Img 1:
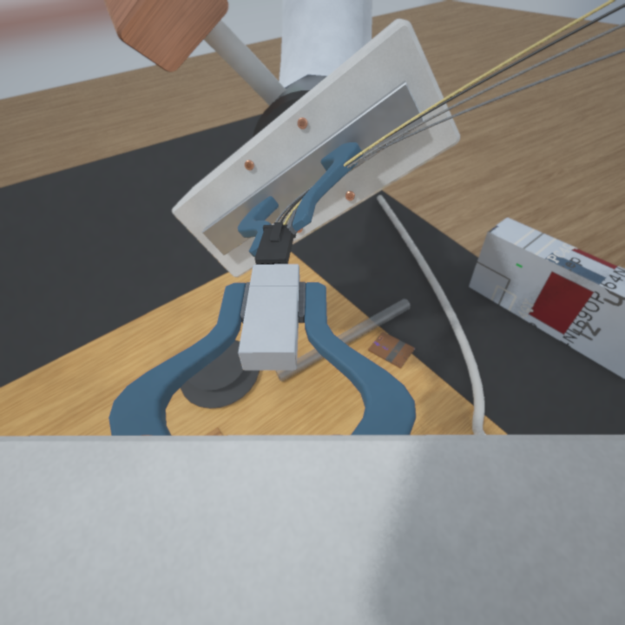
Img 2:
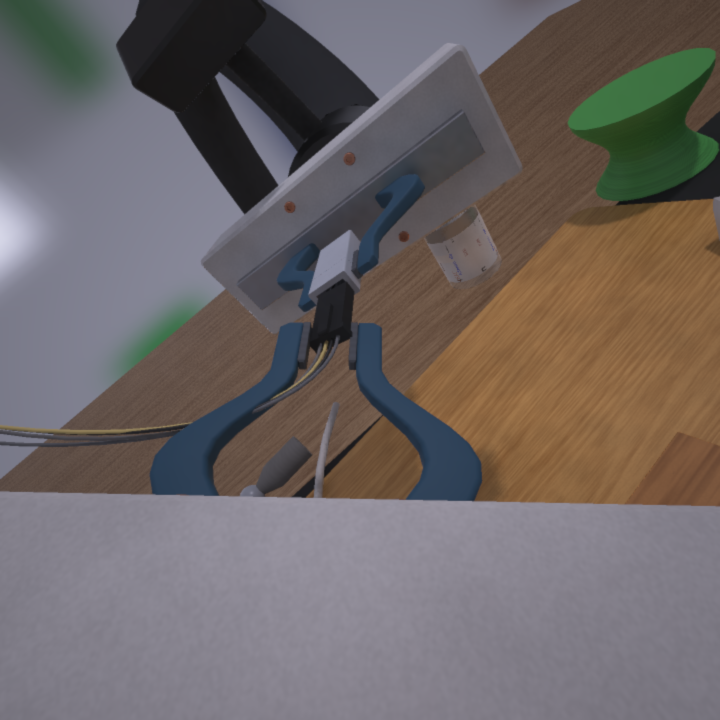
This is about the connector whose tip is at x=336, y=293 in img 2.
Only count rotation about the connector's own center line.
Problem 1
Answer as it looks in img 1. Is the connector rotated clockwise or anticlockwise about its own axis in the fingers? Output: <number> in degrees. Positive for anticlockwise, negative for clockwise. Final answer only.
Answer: -32

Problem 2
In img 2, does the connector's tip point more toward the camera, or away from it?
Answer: Away

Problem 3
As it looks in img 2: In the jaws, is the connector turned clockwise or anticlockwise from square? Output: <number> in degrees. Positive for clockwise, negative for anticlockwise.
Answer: -32
